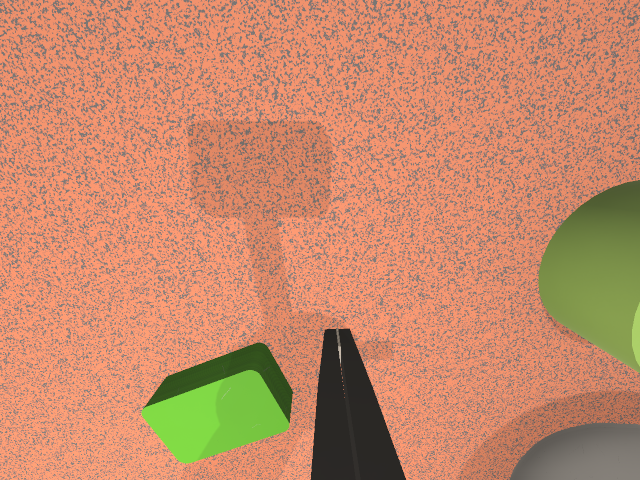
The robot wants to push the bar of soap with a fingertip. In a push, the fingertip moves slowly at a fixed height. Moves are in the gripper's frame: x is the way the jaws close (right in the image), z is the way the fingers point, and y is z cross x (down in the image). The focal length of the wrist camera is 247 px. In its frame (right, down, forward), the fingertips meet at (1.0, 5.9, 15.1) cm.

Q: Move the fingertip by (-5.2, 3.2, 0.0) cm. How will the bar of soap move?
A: It slides along with almost no turn.

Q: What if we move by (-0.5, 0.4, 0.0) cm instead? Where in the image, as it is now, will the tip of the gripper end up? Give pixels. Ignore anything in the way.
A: (328, 341)

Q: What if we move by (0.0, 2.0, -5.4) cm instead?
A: (347, 457)

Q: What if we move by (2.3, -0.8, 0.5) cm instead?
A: (372, 318)

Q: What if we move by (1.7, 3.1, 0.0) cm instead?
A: (362, 375)

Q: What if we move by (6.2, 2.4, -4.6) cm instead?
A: (478, 440)

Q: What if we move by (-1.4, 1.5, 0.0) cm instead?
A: (315, 357)

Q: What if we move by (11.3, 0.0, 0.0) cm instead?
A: (521, 330)
